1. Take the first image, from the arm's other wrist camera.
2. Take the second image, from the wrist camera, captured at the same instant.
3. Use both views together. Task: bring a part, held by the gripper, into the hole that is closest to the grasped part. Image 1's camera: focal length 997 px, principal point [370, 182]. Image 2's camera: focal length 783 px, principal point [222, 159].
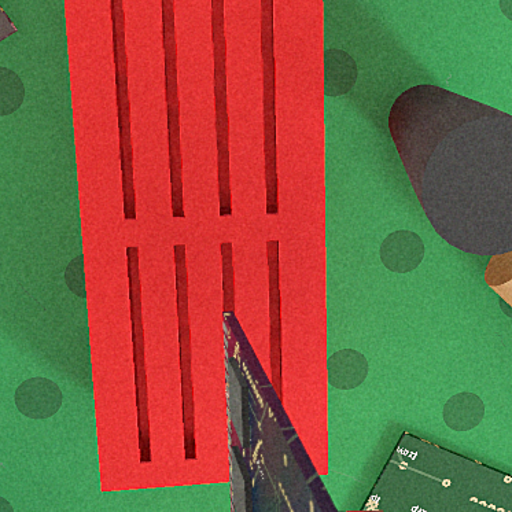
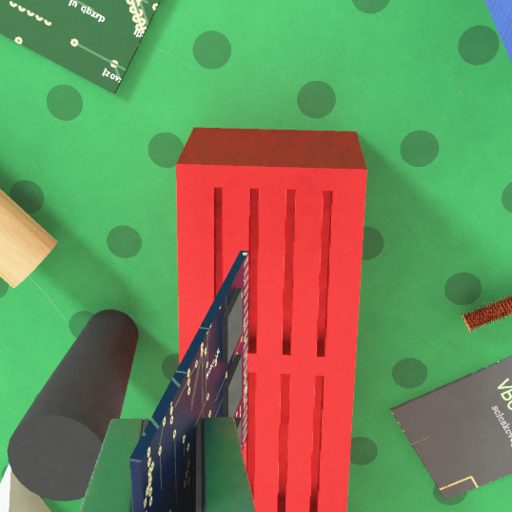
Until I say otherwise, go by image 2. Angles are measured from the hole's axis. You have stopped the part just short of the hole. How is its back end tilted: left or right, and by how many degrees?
Left, 9°
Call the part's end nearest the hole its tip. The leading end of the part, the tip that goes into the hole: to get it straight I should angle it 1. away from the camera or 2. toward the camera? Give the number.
1
